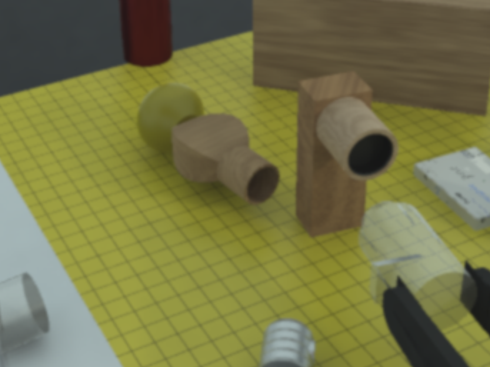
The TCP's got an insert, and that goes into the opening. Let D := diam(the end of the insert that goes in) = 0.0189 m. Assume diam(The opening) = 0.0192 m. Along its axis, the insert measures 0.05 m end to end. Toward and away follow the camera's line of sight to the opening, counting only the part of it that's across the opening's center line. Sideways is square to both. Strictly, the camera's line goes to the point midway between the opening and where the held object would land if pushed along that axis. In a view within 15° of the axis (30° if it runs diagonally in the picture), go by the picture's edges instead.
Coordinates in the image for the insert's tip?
(382, 220)
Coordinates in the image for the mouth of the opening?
(370, 155)
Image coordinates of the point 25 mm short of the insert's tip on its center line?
(410, 258)
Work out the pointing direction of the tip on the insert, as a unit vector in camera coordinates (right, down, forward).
[-0.24, -0.44, 0.87]
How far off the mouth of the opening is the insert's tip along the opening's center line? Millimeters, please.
21.7 mm
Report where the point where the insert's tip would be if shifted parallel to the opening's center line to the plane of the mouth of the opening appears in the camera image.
(358, 189)
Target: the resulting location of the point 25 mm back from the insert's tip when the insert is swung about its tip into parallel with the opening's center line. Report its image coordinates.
(412, 258)
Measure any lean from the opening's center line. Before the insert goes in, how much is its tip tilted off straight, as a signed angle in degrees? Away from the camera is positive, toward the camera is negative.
+2°
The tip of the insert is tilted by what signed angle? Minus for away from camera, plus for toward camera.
-2°
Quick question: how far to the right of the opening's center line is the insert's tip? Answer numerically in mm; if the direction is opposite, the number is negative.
-13.1
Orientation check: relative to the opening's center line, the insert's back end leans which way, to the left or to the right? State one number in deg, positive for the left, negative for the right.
1
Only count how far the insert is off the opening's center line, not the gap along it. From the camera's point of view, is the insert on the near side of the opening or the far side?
The far side.
